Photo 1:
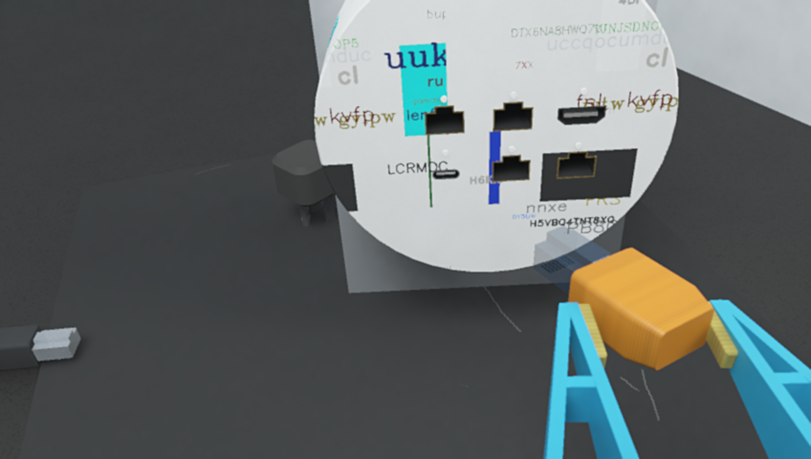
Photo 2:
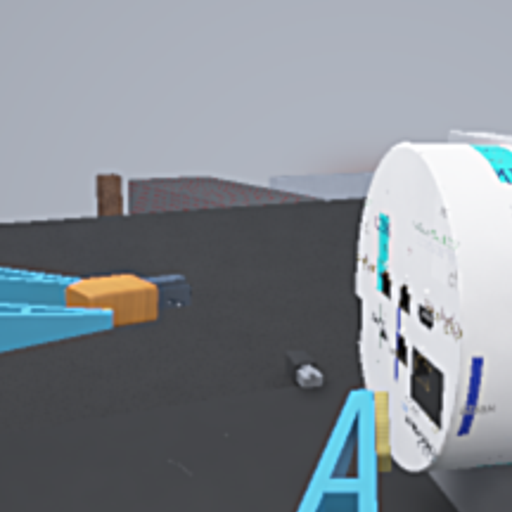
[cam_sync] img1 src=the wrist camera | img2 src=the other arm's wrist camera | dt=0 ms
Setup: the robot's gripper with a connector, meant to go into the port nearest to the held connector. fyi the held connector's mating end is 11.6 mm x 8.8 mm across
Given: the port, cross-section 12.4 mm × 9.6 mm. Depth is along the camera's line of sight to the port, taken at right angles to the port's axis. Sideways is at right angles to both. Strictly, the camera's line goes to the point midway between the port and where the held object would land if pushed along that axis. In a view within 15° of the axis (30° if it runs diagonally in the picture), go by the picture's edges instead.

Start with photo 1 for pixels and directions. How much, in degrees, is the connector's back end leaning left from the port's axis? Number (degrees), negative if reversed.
-30
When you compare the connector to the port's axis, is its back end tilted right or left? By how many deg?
30° right
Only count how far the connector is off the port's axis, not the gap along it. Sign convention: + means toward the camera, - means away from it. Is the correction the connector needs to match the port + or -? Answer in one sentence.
The correction is -.
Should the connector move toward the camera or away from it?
away
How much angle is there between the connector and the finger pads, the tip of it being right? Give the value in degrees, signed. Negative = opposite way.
-30
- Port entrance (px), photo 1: (512, 119)
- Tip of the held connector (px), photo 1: (552, 248)
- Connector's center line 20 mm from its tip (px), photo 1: (615, 291)
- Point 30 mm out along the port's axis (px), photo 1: (526, 163)
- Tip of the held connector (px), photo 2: (181, 291)
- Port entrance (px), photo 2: (404, 300)
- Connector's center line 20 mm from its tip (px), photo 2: (129, 298)
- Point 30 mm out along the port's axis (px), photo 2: (325, 303)
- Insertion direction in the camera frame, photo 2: [0.96, -0.03, 0.27]
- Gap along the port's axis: 79.9 mm
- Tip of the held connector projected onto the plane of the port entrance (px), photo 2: (403, 285)
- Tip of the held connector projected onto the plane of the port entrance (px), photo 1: (508, 104)
